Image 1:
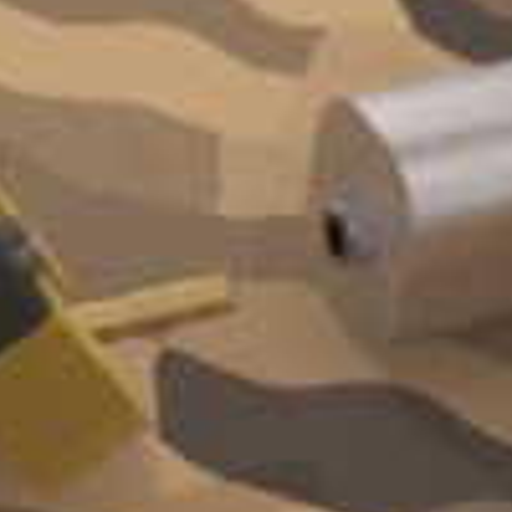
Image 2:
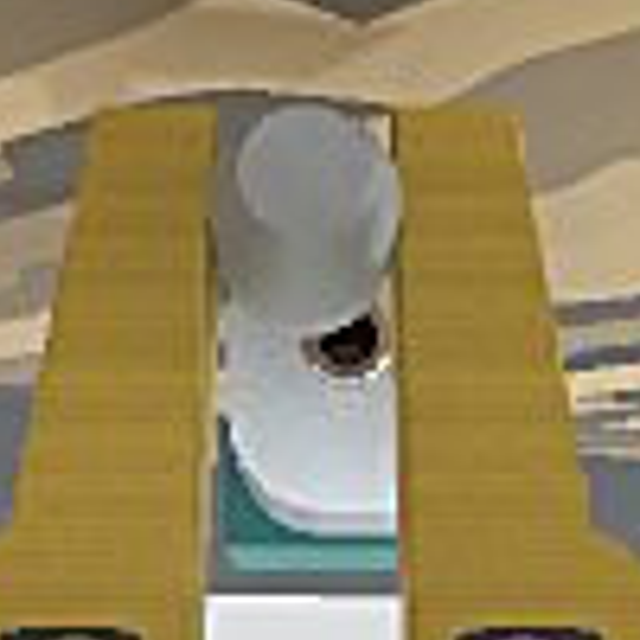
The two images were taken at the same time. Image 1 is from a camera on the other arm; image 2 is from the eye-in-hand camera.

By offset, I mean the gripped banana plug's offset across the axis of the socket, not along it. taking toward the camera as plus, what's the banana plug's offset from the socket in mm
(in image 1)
+2 mm

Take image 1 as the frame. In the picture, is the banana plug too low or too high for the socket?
It's too low in the picture.

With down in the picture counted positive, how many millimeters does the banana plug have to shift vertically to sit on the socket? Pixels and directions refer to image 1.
-3 mm

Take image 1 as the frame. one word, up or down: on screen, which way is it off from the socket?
down
